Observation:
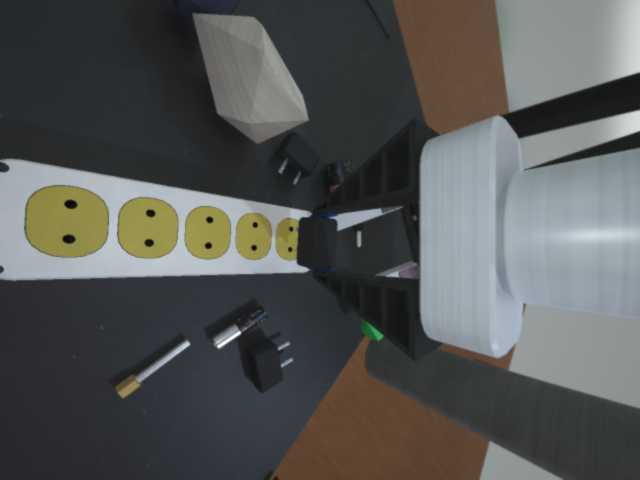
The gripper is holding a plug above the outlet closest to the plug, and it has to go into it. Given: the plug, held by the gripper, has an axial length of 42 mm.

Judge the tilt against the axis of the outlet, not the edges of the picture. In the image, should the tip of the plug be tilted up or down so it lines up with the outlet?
down
